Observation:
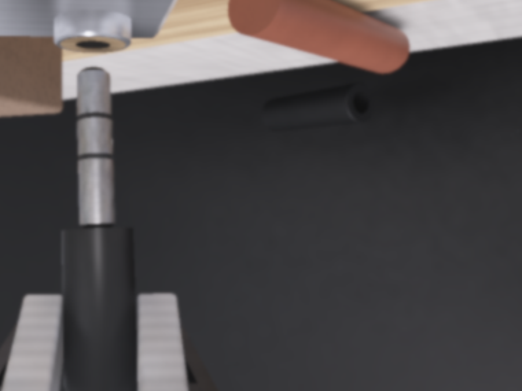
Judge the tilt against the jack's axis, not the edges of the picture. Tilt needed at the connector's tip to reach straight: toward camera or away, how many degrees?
Toward, 9°
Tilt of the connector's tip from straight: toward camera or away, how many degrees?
Away, 9°
